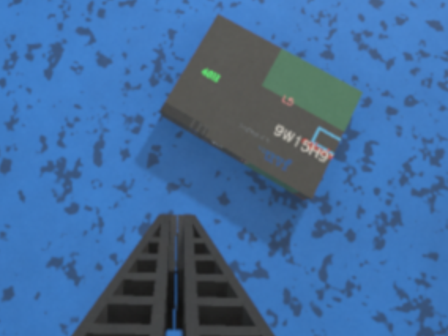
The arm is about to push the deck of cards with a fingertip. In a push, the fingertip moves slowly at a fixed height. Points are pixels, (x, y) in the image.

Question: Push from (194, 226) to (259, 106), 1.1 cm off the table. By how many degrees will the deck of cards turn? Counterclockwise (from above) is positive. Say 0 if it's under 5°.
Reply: 0
